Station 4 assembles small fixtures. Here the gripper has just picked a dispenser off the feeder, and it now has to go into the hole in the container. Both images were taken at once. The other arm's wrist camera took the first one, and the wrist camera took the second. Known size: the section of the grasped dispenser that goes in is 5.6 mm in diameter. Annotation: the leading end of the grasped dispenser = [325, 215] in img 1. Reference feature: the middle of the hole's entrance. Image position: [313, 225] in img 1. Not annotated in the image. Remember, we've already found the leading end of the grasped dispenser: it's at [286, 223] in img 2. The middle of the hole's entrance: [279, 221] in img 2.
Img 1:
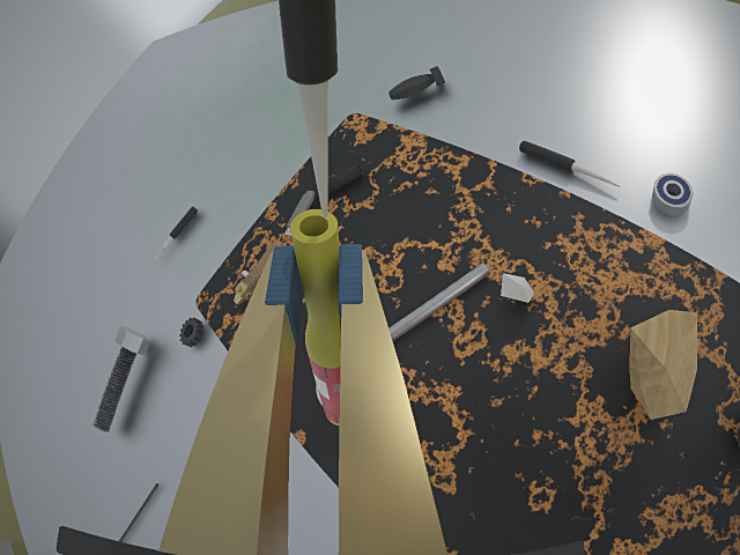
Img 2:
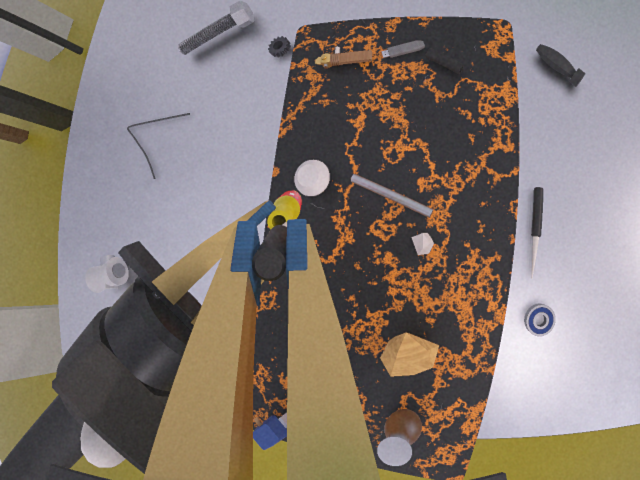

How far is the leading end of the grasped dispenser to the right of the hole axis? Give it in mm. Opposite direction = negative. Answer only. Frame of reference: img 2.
3
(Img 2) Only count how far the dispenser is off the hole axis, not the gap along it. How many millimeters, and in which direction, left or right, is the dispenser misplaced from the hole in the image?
3 mm, right
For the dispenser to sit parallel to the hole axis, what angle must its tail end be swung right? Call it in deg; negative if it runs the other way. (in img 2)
0.0
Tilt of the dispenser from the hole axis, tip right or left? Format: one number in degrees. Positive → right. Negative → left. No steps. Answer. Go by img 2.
0.0
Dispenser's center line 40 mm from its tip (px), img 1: [311, 56]
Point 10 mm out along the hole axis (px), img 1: [309, 194]
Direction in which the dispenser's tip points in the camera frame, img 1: [-0.01, 0.60, 0.80]
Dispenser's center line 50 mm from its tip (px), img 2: [277, 243]
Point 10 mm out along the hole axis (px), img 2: [277, 224]
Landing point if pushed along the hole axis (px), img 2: [286, 222]
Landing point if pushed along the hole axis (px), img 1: [325, 218]
